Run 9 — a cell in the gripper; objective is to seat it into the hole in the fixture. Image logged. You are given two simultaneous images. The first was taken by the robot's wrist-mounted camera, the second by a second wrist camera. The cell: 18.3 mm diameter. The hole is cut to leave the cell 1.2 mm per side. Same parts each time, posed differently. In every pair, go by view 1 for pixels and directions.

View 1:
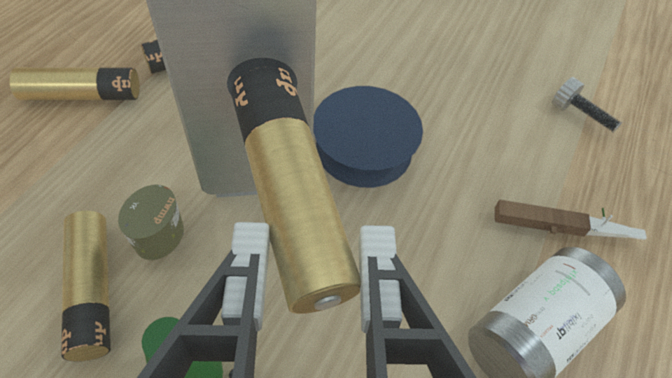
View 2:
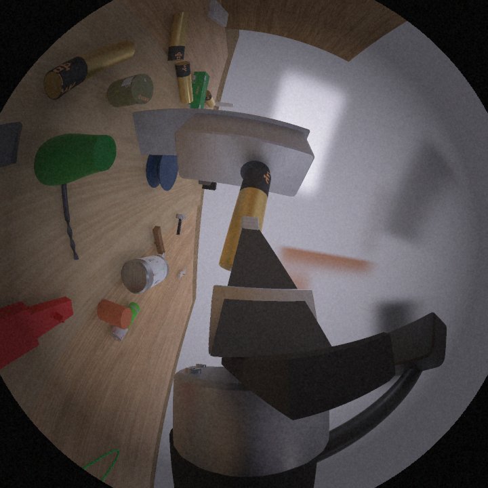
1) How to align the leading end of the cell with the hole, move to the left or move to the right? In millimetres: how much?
0.1 mm right
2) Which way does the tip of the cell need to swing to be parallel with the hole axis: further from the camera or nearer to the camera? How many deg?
5 deg further
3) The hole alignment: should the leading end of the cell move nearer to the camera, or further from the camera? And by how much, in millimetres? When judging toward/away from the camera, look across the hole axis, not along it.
2.2 mm further
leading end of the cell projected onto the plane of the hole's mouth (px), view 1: (261, 79)

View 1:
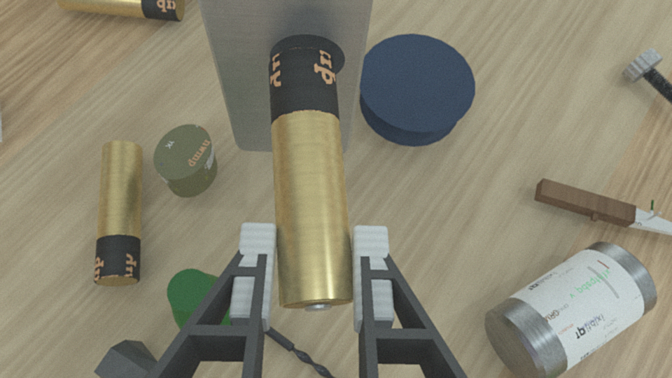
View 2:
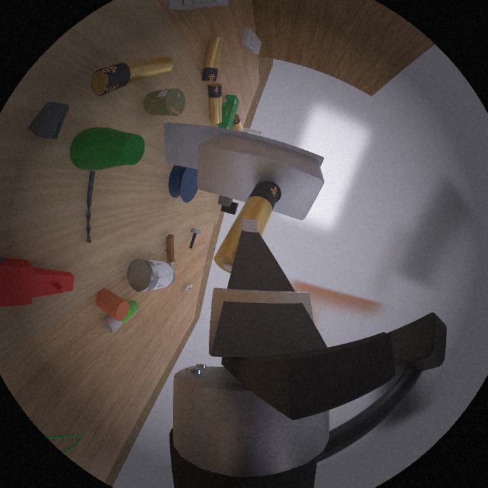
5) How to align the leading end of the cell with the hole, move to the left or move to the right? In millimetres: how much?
1.5 mm right
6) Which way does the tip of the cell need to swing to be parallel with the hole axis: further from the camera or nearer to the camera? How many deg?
6 deg further
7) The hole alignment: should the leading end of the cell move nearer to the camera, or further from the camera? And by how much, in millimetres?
1.0 mm nearer
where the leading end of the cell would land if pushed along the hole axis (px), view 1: (301, 61)

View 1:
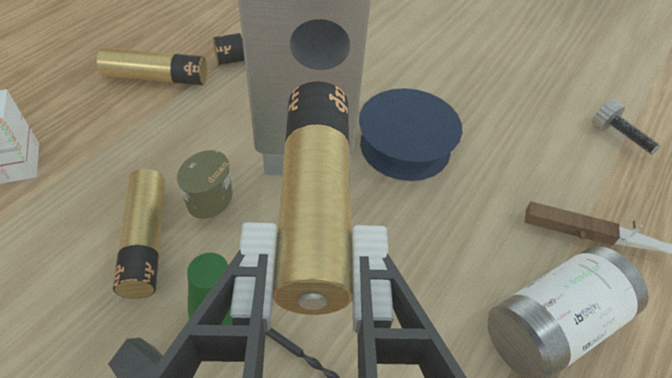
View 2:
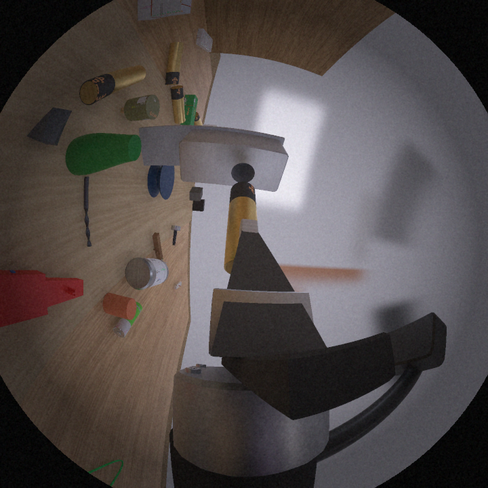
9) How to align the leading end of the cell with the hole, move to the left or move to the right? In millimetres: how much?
0.0 mm
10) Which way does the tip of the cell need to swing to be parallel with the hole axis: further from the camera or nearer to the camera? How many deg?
0 deg
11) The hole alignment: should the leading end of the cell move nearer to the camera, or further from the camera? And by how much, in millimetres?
0.0 mm
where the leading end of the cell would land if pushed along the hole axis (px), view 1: (320, 45)

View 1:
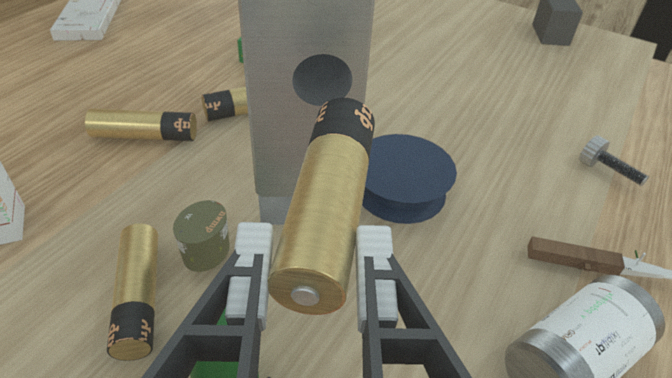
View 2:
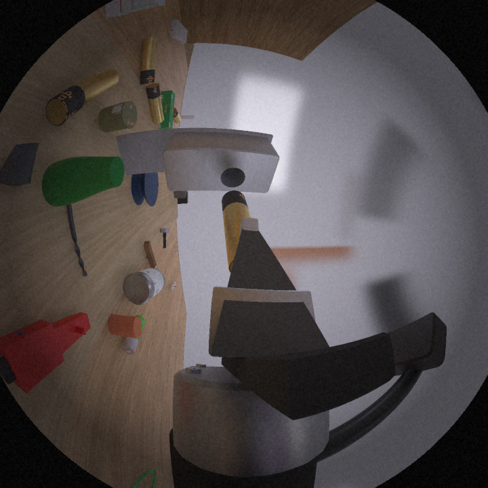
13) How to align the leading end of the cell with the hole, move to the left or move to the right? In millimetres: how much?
6.2 mm left
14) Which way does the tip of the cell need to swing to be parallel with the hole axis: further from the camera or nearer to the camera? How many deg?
1 deg nearer
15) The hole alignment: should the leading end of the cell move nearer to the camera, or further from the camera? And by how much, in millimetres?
1.4 mm nearer
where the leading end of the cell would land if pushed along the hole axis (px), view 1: (340, 82)

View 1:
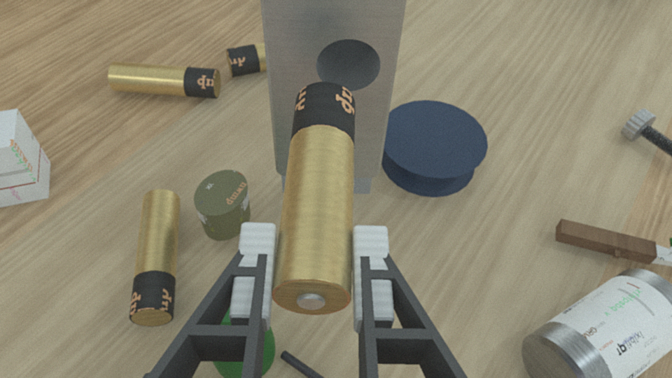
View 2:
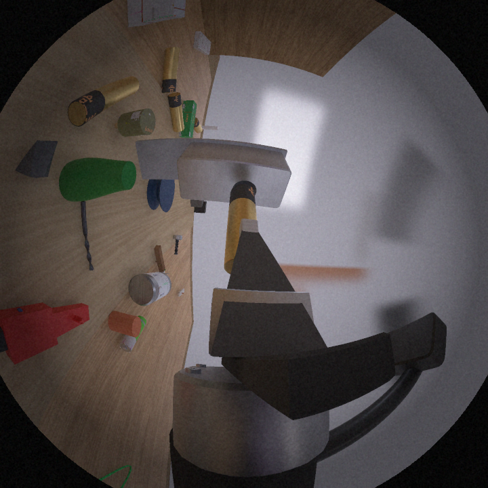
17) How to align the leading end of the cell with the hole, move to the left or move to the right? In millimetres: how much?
7.2 mm right
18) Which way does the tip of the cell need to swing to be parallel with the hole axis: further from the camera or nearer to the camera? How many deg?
0 deg
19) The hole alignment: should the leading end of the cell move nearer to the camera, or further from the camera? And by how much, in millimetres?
2.3 mm nearer
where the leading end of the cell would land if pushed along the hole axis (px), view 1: (325, 72)

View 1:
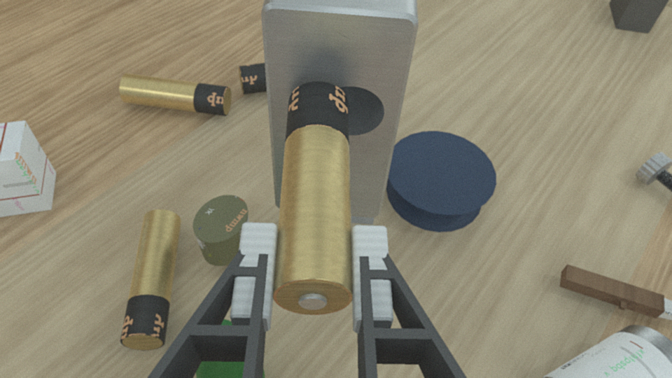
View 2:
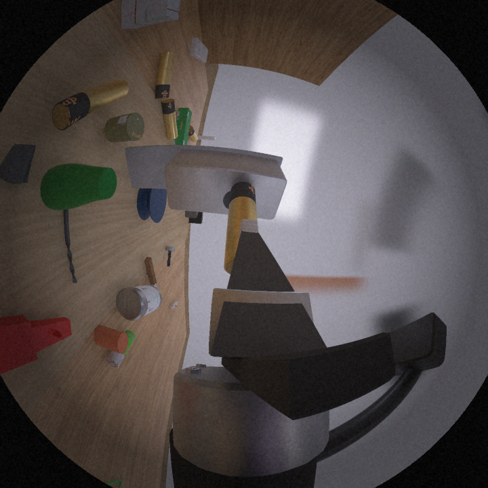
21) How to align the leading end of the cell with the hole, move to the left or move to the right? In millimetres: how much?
10.3 mm right
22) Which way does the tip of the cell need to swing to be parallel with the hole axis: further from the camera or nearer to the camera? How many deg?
0 deg
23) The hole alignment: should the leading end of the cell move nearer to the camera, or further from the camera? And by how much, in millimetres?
3.5 mm further
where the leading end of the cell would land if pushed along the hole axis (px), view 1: (318, 100)
